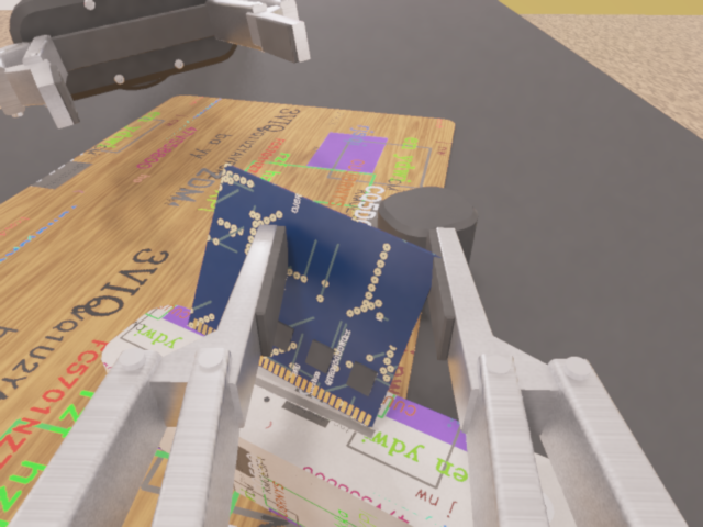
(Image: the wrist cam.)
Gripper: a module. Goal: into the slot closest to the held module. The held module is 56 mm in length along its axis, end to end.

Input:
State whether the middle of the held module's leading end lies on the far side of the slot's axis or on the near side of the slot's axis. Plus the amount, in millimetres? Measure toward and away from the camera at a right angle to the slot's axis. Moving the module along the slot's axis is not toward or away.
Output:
Near side, 0.5 mm

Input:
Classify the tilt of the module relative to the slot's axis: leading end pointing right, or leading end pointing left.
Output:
Left

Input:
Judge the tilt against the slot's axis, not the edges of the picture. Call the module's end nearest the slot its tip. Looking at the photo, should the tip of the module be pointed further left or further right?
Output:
It should be pointed further right.

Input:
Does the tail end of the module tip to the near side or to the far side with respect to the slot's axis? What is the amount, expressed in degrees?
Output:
Far side, 11.8 degrees

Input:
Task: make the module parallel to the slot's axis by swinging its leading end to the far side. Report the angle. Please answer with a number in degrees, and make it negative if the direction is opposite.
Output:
11.8

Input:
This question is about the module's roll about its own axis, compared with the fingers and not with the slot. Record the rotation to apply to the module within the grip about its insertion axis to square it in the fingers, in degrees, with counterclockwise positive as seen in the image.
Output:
+22.1°

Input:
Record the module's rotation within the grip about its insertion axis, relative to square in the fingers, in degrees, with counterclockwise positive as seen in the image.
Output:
-22.1°

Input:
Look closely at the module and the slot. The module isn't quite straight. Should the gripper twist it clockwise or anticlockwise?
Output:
clockwise

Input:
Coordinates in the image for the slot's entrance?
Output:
(275, 388)

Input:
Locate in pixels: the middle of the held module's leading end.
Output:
(275, 373)

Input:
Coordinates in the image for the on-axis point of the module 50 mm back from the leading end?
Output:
(321, 227)

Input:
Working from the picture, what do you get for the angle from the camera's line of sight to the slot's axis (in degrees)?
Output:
39.3 degrees

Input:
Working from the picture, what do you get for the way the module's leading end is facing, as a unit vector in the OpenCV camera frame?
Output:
[-0.31, 0.89, 0.34]

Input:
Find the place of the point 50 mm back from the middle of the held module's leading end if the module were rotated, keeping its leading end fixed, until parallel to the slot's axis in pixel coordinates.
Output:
(258, 241)

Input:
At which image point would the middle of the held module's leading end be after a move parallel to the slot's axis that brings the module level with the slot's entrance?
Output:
(277, 389)
